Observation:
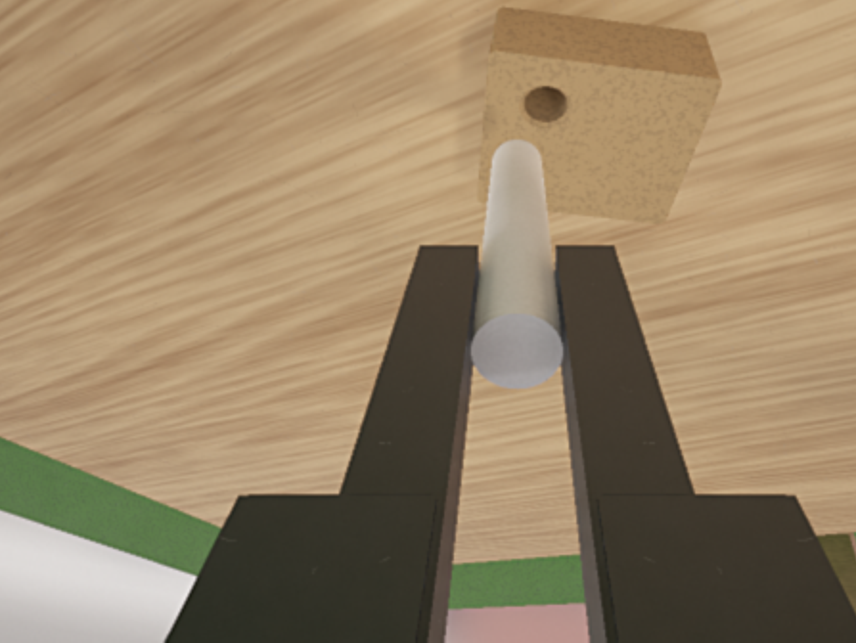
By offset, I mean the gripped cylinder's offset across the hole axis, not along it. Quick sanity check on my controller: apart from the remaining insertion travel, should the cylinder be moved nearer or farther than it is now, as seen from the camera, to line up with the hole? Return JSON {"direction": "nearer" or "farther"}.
{"direction": "farther"}
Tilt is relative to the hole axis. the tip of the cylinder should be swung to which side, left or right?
right
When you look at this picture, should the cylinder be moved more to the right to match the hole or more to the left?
right
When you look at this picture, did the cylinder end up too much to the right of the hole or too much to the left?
left
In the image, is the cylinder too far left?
Yes
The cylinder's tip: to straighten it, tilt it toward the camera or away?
Toward, by 22°.
